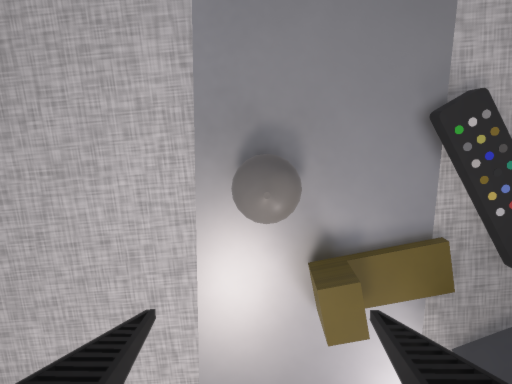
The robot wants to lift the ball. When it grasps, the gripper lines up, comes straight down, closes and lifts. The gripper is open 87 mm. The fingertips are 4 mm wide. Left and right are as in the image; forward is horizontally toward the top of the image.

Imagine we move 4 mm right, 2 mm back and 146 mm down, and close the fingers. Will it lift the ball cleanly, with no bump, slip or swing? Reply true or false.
false

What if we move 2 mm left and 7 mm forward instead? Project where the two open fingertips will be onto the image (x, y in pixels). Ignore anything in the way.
(150, 298) and (366, 299)

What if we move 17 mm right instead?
(196, 314) and (411, 315)

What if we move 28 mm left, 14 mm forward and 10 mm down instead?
(95, 270) and (297, 271)
